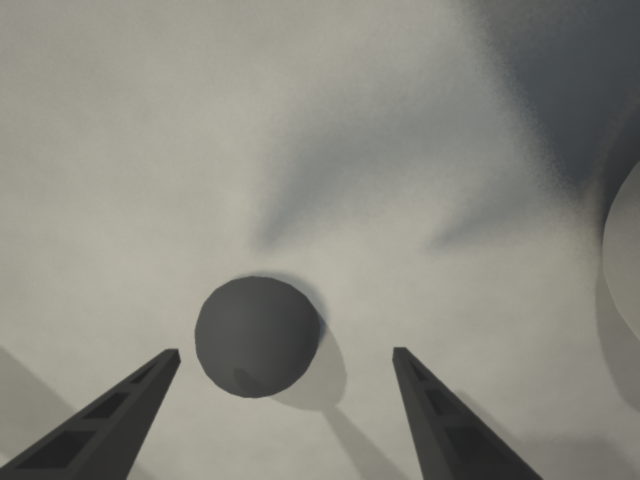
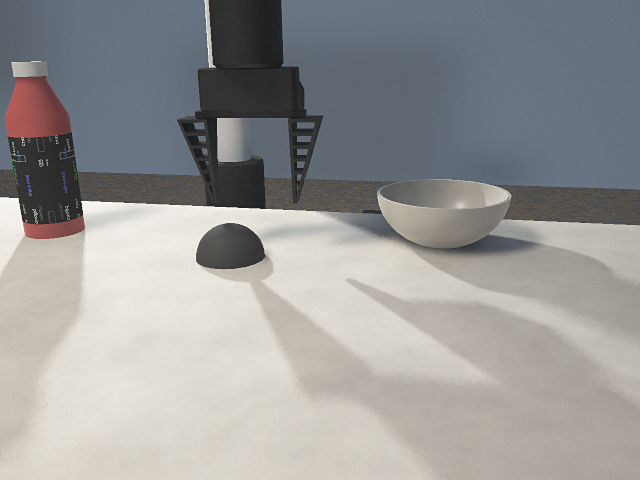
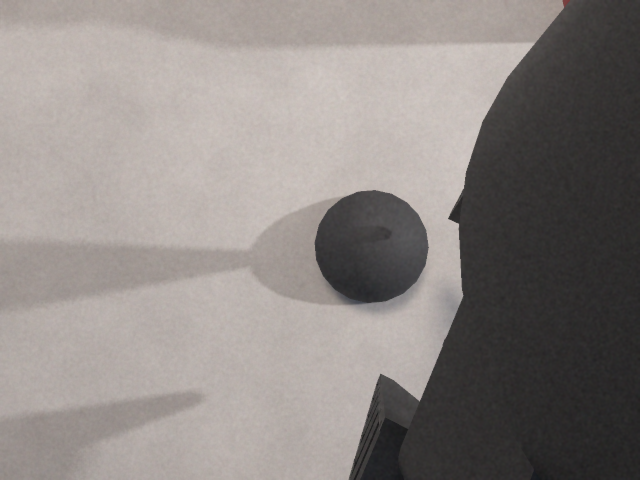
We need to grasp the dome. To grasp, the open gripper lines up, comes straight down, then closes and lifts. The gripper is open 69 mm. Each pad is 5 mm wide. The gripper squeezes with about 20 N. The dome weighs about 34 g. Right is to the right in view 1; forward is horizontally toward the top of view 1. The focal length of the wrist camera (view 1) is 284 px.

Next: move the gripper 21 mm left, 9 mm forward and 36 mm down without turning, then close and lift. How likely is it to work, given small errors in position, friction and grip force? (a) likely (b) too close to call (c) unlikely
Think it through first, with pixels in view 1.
Open fingertips: [165, 276] and [325, 275]
Their height above the table: 7 mm
Way in: clear.
Between the pads: nothing. They close 2 mm to the side of it.
Answer: c
